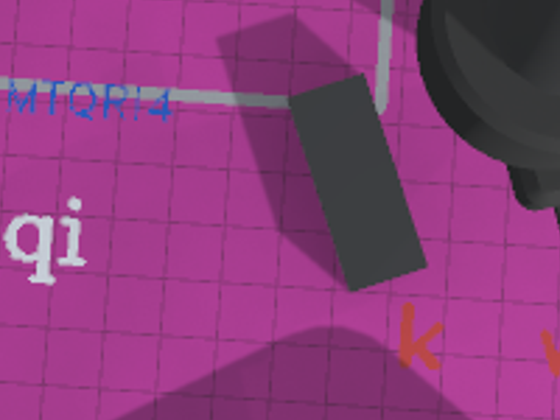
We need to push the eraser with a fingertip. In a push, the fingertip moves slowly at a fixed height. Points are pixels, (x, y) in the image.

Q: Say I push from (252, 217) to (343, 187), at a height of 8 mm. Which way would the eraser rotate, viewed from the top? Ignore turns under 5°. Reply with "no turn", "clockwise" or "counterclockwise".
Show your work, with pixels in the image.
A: In the image, it goes mostly right.
The center of mass is at (356, 183).
The push's line passes through the center of mass.
Pushing right, through the center of mass, slides it with almost no turn.
Answer: no turn
